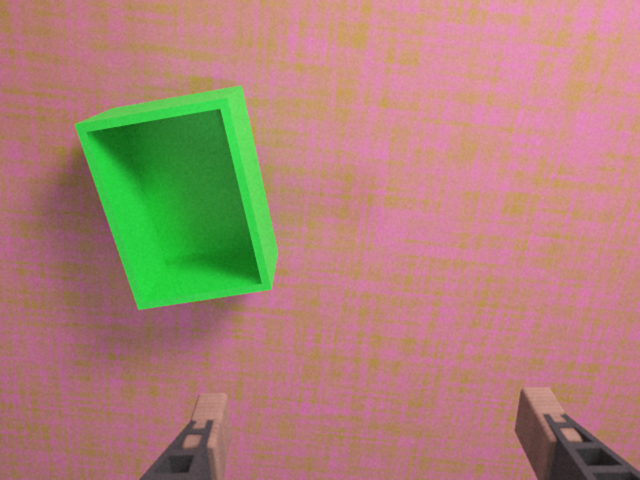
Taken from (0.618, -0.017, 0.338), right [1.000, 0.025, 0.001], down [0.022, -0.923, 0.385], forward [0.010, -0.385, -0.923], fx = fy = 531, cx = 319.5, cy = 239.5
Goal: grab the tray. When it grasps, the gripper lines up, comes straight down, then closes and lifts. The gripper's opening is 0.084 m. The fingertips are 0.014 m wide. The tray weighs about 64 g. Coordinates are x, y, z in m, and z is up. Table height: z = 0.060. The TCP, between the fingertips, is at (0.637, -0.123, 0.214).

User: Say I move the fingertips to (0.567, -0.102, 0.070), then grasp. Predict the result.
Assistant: A finger hits the tray on the way in.

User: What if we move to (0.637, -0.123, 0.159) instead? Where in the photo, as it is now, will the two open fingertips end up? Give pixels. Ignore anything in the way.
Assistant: (252, 316) and (467, 312)
